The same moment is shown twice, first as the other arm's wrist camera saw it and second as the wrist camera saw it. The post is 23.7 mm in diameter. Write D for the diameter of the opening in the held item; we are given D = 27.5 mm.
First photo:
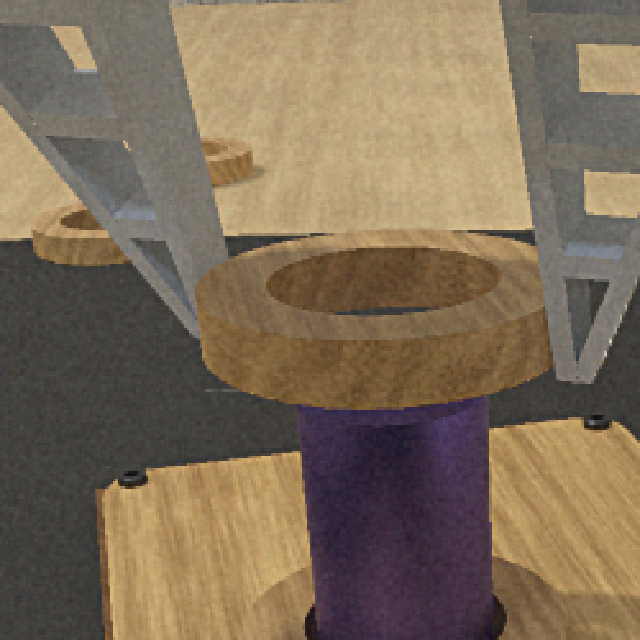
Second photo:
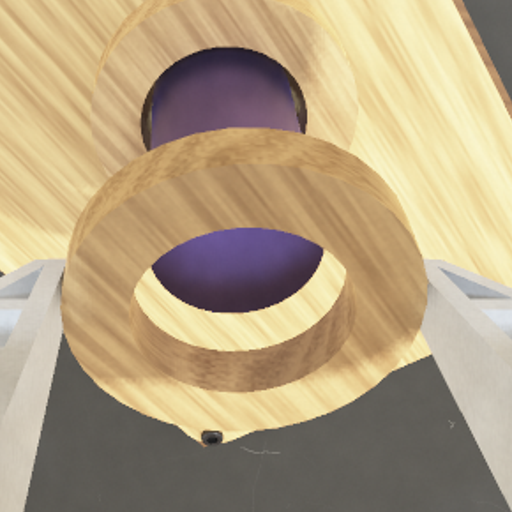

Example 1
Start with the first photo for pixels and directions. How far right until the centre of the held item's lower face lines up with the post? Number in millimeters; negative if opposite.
0.1
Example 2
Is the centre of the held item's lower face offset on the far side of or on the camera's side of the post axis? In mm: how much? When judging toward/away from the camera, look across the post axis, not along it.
0.3 mm to the camera's side
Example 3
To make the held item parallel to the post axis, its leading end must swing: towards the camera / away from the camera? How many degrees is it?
0°
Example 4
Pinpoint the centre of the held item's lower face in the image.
[387, 342]
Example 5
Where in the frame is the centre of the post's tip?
[391, 388]
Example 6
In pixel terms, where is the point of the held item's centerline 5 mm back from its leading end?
[385, 300]
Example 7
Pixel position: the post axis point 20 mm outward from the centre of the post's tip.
[381, 221]
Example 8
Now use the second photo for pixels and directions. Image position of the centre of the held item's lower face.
[238, 276]
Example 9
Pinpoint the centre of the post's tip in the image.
[235, 249]
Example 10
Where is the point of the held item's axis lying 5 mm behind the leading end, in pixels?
[241, 303]
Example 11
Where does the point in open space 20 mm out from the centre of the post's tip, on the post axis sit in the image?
[246, 358]
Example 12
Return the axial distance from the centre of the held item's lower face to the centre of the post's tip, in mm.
6.0
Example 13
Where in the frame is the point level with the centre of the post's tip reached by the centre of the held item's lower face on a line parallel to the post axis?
[235, 247]
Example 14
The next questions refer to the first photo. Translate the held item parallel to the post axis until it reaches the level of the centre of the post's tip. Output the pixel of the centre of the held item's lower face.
[390, 389]
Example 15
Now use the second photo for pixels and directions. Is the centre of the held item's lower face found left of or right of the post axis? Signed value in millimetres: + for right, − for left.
0.0
